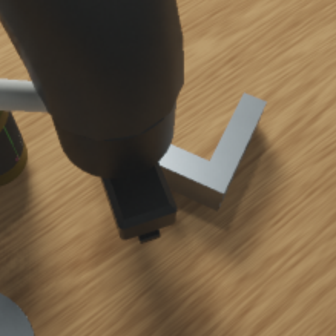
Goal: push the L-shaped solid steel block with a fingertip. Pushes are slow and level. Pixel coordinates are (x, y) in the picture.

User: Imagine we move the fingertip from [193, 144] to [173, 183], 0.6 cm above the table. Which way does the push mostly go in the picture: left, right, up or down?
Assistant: down

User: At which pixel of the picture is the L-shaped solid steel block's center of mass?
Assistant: [204, 157]

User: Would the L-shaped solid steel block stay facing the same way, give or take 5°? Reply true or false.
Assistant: false
